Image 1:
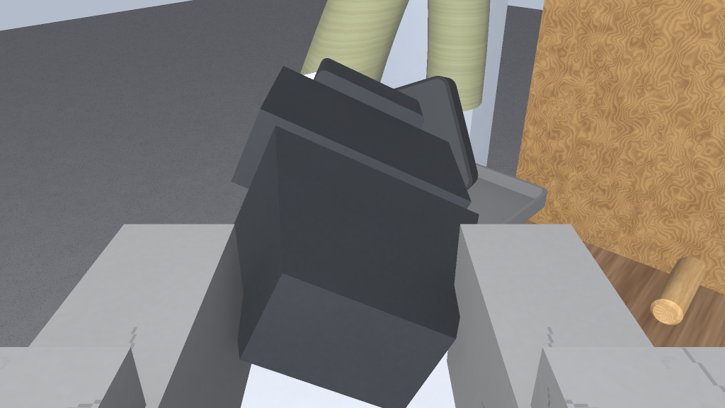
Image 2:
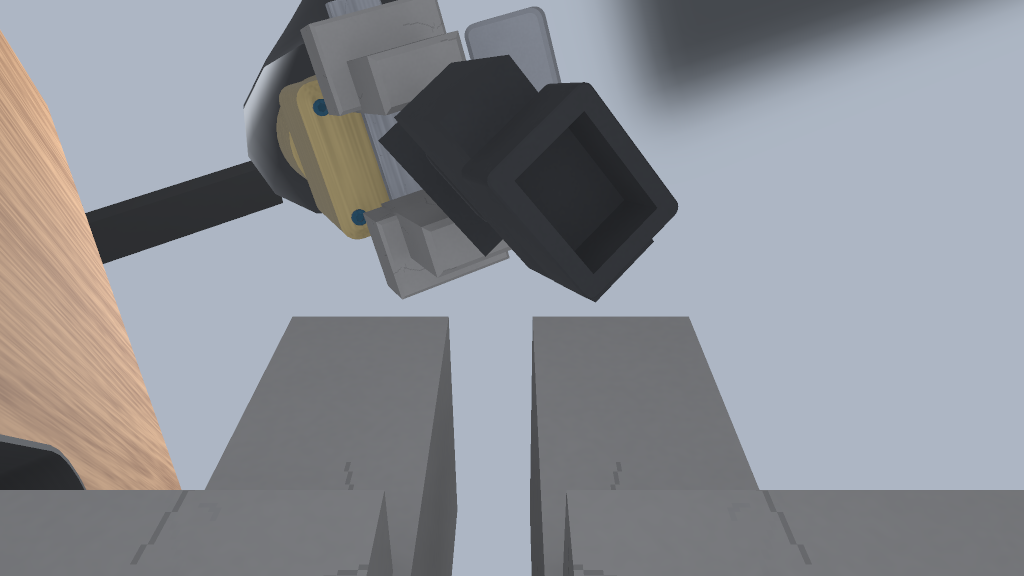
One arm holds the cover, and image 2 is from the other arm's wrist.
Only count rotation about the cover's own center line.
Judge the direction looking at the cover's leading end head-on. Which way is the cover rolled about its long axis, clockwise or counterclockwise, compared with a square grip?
Counterclockwise
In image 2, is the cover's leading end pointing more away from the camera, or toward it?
Toward
